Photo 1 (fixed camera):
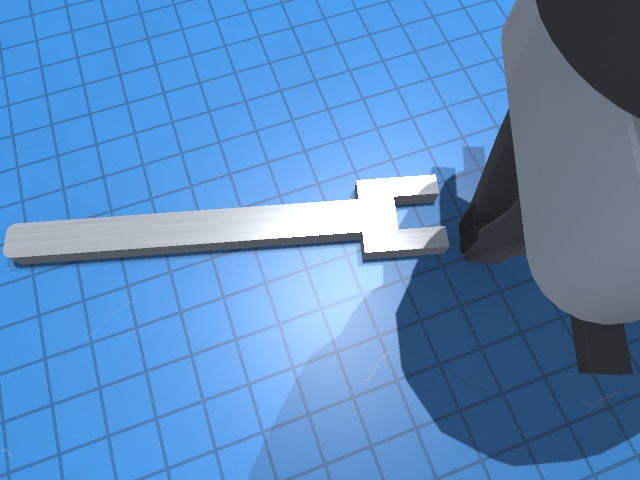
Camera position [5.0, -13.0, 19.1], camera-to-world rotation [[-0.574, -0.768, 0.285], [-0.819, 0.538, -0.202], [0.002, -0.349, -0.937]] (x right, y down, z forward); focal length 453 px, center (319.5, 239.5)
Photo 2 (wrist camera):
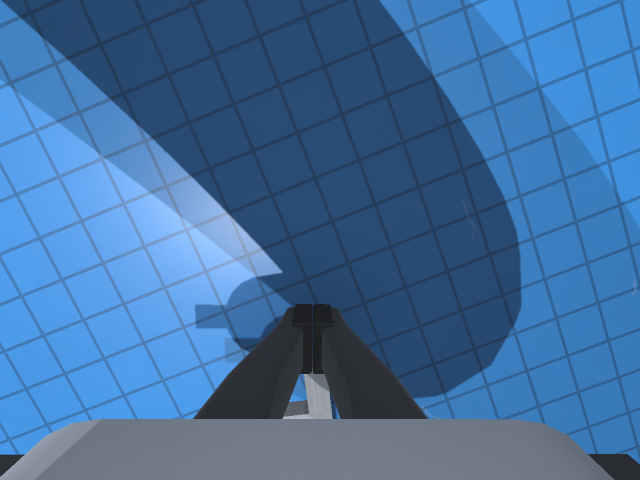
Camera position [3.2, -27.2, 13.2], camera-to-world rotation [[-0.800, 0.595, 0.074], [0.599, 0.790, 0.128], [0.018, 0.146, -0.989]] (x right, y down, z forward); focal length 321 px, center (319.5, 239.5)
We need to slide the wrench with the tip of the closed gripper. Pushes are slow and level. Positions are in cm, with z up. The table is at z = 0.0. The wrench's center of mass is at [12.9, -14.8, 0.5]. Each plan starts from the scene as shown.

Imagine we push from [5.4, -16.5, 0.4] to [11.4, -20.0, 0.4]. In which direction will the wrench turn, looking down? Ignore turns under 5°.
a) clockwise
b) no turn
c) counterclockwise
c

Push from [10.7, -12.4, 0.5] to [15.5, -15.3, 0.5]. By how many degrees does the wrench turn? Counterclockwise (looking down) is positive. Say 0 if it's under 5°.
-22

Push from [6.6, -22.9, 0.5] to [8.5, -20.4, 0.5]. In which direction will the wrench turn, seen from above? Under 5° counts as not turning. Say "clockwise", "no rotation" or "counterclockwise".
no rotation
